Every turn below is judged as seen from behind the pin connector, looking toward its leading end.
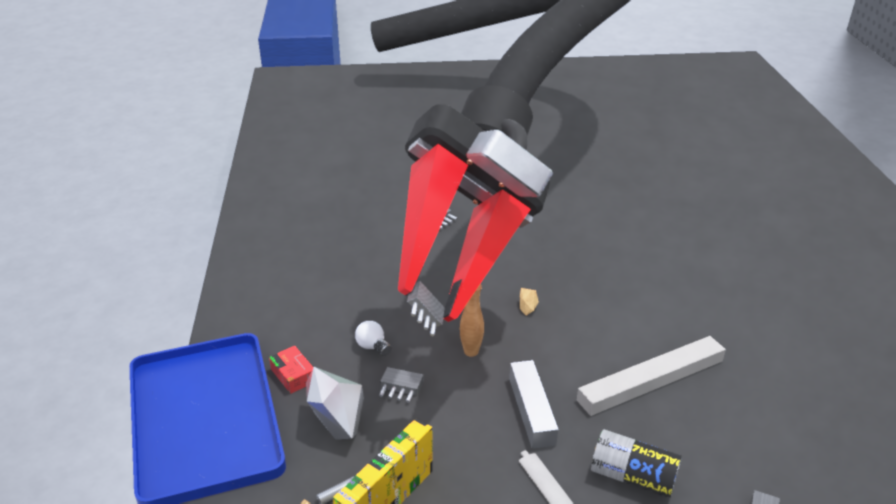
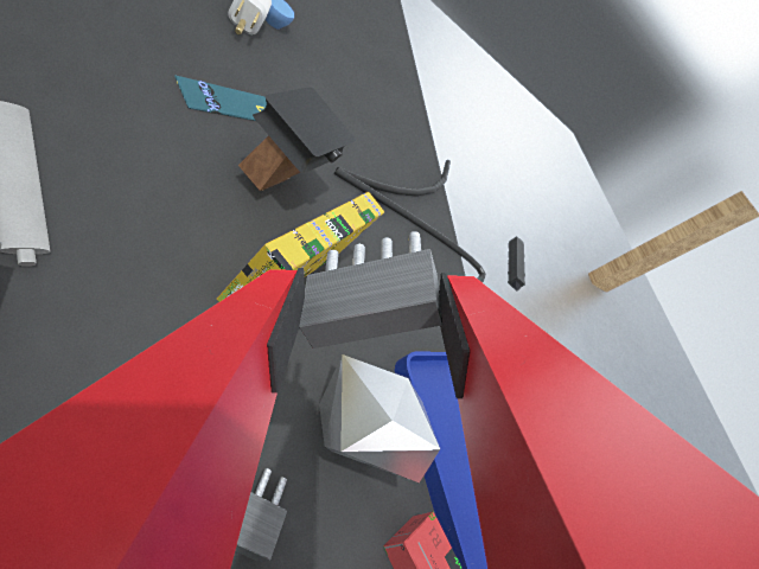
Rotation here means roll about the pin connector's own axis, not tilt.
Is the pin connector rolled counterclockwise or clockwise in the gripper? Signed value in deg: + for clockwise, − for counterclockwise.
-17.9
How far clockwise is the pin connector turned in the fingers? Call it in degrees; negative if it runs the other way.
-17.9
